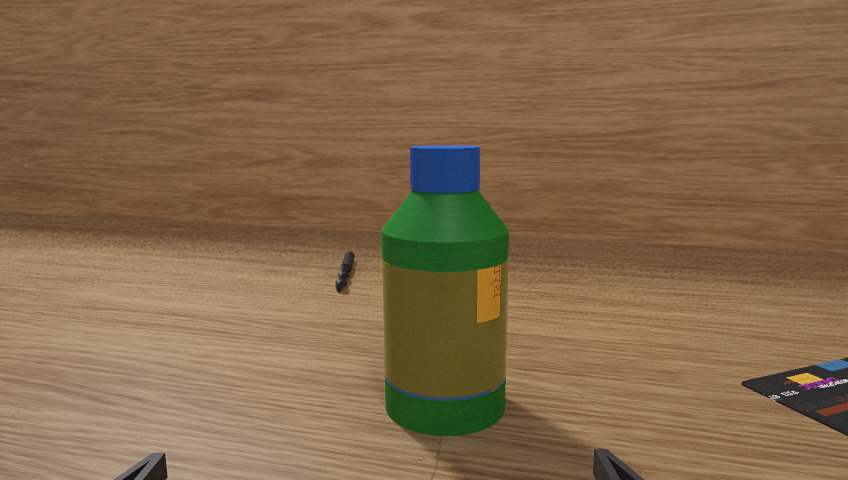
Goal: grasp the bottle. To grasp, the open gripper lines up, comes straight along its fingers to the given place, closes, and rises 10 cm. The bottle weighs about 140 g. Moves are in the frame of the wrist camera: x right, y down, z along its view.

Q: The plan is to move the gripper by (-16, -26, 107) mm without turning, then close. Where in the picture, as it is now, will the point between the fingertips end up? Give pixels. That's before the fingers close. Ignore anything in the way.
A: (360, 297)

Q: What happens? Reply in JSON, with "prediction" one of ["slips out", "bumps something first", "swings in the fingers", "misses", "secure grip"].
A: {"prediction": "bumps something first"}

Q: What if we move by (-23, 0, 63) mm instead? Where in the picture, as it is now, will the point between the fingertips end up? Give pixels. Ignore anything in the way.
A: (325, 390)

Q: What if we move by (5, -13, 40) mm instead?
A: (407, 367)

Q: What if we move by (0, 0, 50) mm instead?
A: (392, 400)

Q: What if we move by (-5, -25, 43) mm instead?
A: (374, 324)
